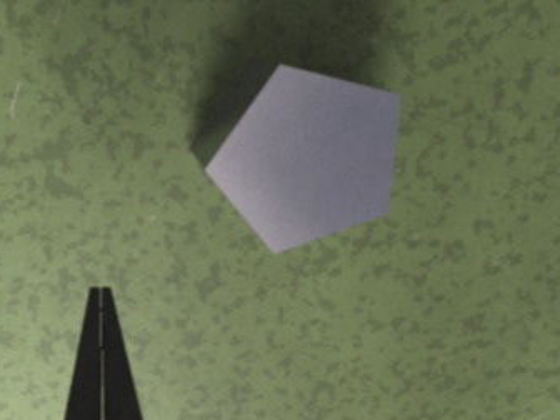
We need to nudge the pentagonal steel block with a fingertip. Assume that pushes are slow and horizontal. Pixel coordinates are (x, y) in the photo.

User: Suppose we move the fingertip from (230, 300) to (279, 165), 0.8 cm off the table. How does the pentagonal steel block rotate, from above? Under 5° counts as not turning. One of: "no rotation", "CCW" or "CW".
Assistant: no rotation
